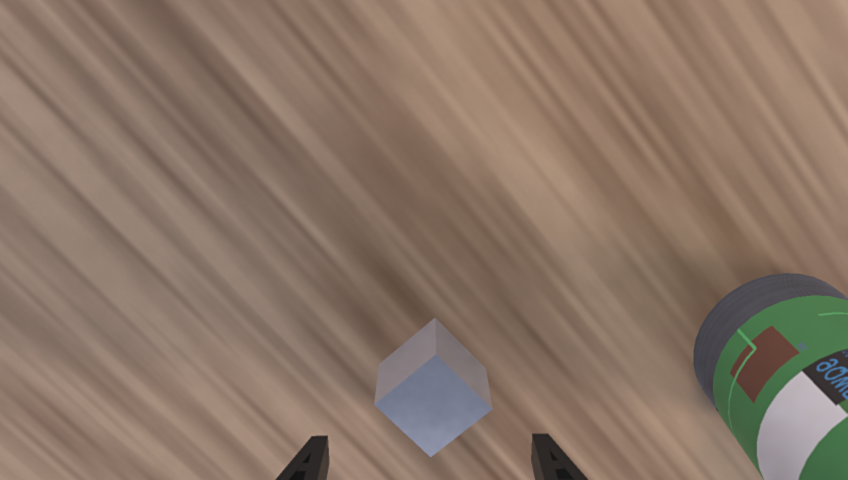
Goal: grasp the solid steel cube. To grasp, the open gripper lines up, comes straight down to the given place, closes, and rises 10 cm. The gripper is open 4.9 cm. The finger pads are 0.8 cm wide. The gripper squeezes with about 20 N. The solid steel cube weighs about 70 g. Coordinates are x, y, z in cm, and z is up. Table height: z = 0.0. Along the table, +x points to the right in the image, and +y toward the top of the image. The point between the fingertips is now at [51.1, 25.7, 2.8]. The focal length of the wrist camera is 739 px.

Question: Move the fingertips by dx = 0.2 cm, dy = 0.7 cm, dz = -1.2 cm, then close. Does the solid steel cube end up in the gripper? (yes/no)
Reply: yes

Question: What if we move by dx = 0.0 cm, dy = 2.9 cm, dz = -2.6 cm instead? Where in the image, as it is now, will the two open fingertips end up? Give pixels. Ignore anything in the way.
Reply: [336, 296] and [523, 294]

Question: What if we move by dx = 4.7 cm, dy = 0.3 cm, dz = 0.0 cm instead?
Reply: [524, 438] and [728, 436]

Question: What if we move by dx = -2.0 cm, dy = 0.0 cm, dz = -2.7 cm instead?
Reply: [266, 391] and [444, 390]
